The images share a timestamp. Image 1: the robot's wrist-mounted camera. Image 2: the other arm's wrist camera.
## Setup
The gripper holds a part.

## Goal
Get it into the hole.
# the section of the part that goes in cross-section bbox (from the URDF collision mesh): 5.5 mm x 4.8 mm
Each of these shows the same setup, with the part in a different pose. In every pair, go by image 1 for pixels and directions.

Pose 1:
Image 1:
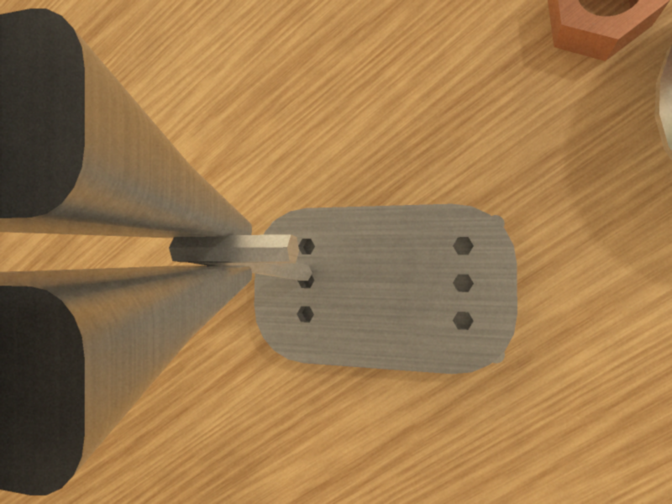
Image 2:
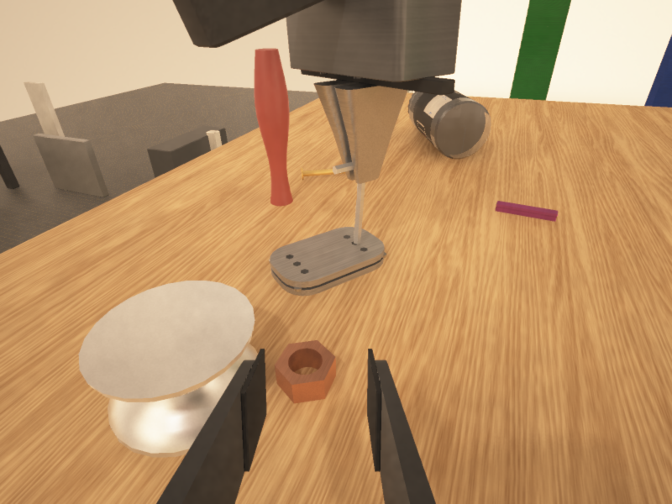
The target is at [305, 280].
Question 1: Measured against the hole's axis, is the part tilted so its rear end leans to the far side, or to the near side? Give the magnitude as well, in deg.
0°
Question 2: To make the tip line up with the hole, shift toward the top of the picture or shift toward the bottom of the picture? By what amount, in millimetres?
down, 2.3 mm
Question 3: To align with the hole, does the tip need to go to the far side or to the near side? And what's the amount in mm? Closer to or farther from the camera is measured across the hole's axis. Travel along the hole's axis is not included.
far side, 0.1 mm
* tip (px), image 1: [304, 273]
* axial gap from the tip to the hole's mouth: 1.5 mm

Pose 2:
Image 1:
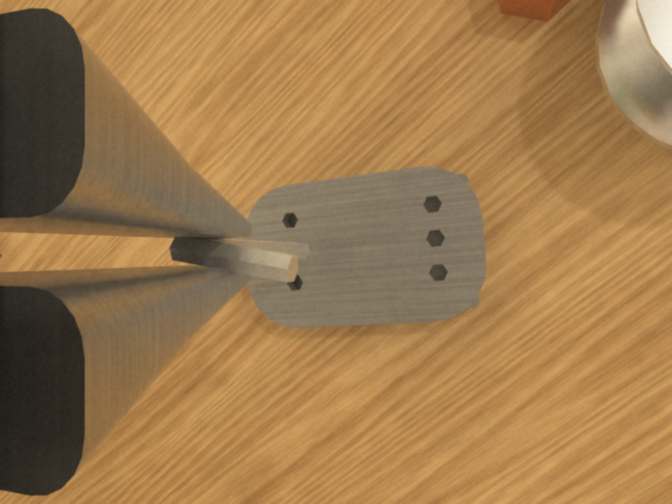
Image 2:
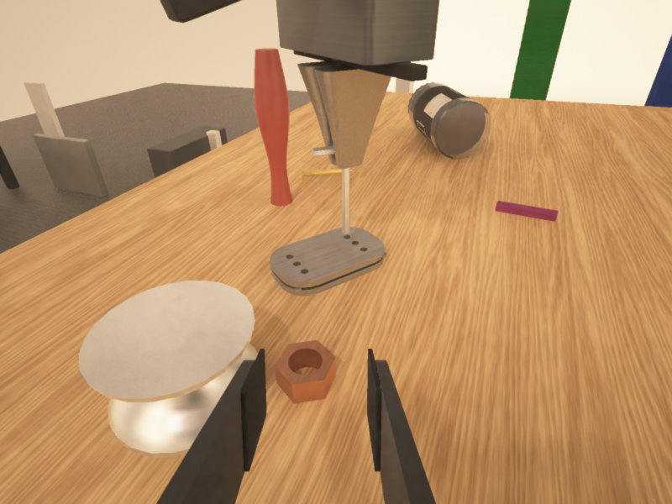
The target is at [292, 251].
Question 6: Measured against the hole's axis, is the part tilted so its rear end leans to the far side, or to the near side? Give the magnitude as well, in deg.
0°
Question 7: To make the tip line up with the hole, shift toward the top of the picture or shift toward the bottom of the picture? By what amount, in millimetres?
down, 0.2 mm
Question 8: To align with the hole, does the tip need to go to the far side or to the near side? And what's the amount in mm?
far side, 7.7 mm
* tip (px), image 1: [302, 250]
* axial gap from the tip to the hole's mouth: 10.7 mm
